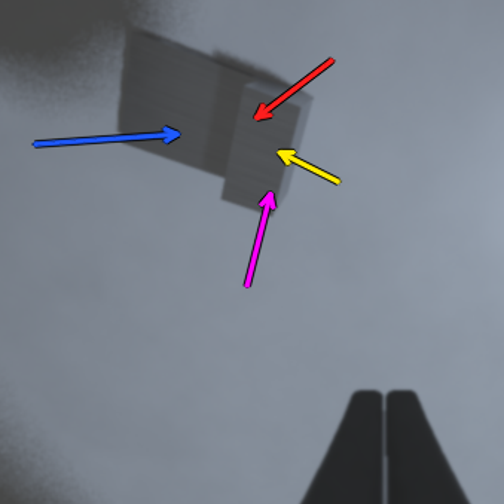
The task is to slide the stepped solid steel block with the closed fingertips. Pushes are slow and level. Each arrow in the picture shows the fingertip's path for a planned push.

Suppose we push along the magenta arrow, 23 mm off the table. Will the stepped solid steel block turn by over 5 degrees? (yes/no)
yes
